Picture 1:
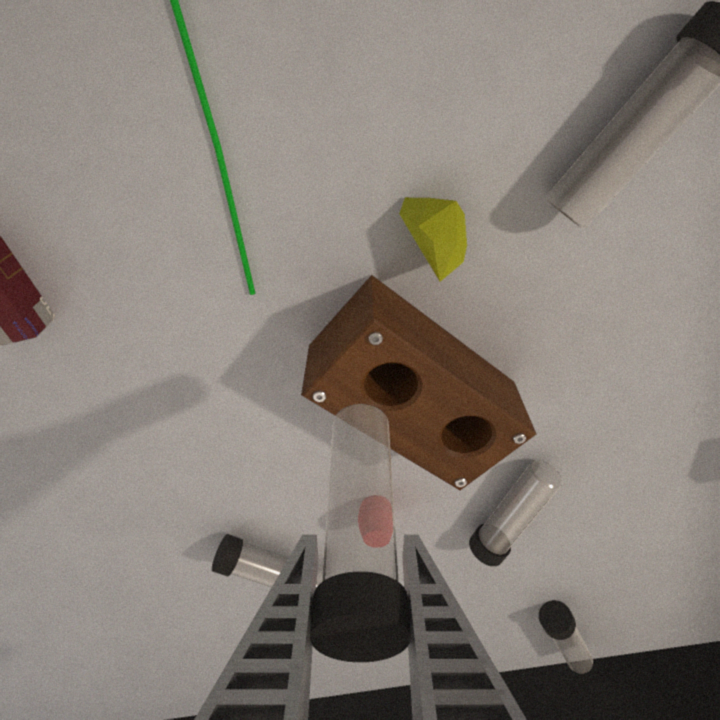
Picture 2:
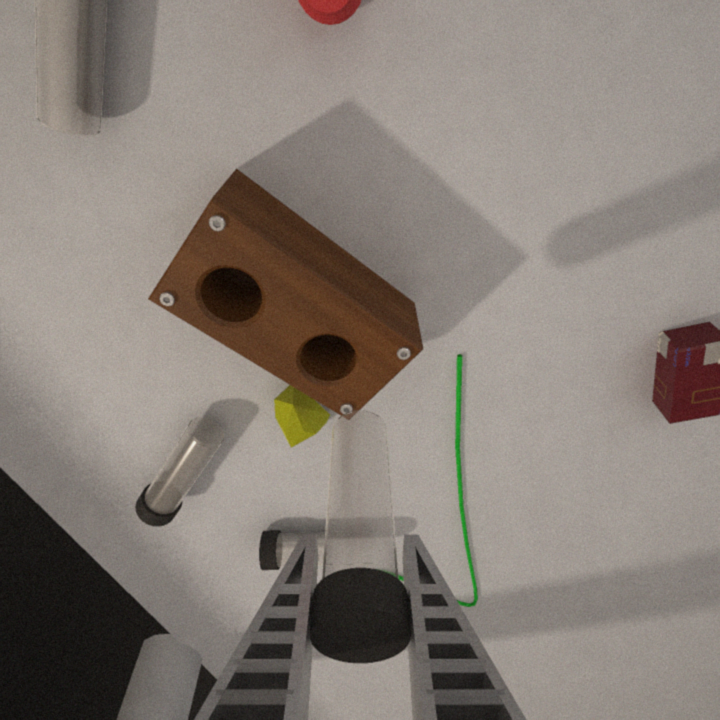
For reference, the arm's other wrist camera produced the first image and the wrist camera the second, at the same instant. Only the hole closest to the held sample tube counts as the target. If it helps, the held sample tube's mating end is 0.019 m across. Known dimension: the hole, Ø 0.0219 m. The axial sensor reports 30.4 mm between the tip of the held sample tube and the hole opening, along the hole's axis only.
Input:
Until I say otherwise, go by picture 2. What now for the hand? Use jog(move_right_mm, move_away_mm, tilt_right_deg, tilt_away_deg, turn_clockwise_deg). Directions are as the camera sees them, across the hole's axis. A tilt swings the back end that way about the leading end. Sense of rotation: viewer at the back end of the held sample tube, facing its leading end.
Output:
jog(-12.6, -7.3, 0, 2, 0)
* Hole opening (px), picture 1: [391, 387]
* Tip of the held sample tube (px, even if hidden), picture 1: [360, 423]
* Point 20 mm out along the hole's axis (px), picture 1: [394, 420]
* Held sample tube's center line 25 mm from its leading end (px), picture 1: [360, 480]
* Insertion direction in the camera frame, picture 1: [0.00, -0.56, 0.83]
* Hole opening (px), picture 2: [328, 360]
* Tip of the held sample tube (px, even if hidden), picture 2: [359, 430]
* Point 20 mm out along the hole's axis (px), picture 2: [325, 392]
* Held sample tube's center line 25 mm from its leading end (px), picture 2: [360, 484]
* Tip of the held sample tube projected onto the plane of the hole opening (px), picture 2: [359, 377]
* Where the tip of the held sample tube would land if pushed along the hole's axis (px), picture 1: [360, 371]
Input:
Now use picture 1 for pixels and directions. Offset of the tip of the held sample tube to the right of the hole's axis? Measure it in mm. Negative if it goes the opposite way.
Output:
-12
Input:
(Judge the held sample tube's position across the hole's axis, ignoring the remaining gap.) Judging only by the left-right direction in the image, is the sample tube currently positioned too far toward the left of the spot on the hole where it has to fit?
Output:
Yes
